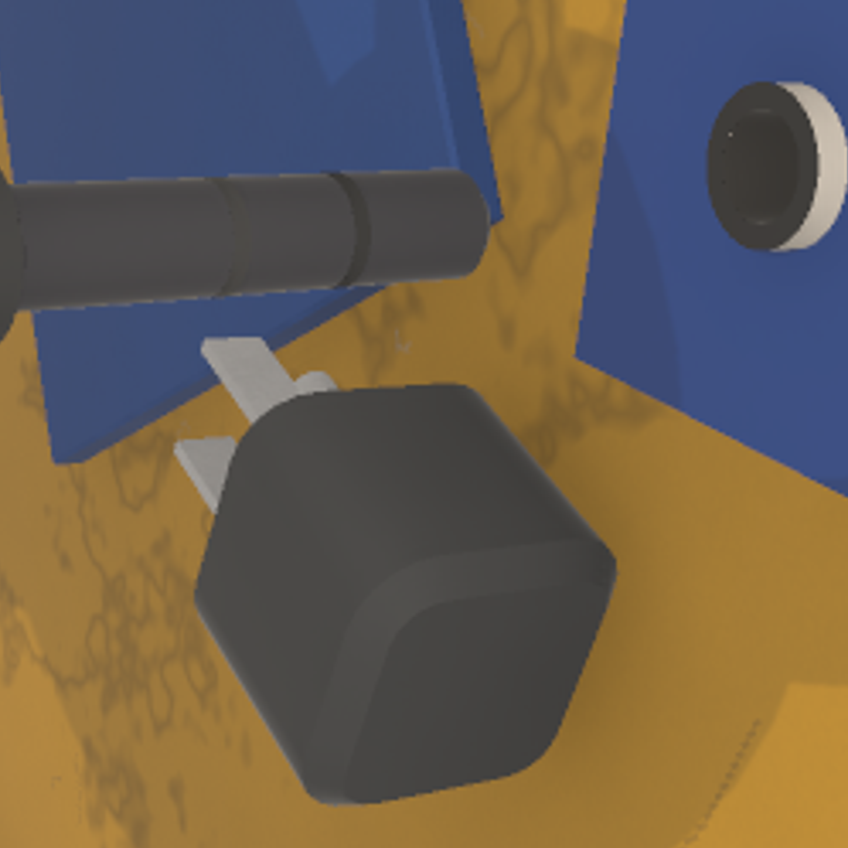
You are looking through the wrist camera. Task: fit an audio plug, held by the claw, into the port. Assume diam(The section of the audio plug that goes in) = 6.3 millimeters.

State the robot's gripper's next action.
Tilt the audio plug's back end 4° away from the camera, pivoting on its leading end. Shift the audio plug 0.33 cm up in the image and 0.65 cm toward the camera. Then guide it straight in.
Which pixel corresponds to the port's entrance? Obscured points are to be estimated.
(760, 166)
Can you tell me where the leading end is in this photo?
(466, 223)
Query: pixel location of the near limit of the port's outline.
(799, 165)
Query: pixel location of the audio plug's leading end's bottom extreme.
(468, 261)
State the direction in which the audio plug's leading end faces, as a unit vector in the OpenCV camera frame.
[0.75, -0.06, 0.65]
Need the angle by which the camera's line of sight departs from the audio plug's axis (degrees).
52°
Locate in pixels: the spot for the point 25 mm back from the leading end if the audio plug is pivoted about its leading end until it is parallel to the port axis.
(55, 228)
